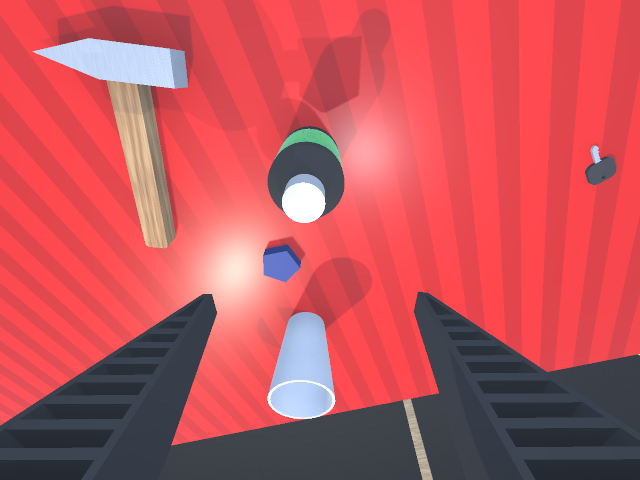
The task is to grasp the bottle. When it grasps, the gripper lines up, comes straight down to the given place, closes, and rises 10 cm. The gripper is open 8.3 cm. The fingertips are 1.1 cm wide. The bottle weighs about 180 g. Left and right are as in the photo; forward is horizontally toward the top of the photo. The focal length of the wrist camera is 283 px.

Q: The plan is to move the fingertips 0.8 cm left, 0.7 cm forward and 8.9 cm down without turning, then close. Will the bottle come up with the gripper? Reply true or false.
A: true
